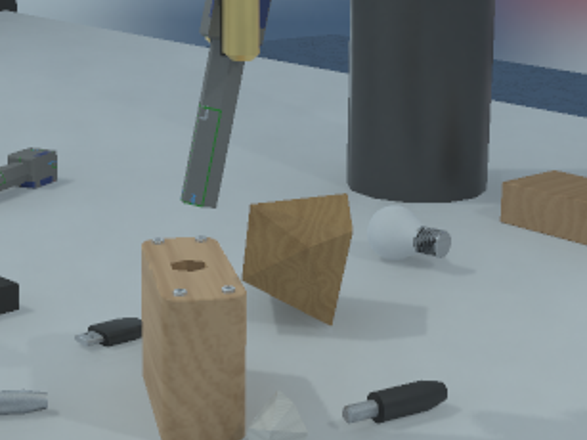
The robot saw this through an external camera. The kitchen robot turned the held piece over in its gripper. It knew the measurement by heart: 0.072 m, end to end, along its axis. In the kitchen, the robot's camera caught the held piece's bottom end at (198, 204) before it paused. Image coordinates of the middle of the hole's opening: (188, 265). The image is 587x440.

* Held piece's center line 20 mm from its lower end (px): (210, 139)
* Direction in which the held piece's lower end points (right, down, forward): [-0.20, 0.98, 0.08]
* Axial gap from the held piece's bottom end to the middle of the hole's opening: 22 mm
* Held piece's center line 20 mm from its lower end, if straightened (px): (198, 138)
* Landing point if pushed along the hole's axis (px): (198, 273)
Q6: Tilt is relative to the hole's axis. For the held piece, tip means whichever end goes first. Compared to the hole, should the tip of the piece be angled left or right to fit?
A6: Right.
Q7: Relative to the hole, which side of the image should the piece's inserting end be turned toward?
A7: Right
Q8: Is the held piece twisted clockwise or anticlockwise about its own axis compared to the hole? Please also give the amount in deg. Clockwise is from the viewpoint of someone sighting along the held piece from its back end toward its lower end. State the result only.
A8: 0.0°
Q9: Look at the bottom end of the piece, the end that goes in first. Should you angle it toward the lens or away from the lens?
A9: away
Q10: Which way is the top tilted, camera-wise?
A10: Away from the camera.
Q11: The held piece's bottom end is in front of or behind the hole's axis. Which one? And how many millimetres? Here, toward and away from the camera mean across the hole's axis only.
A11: 8 mm in front
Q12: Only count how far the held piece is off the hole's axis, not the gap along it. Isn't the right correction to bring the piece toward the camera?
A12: No
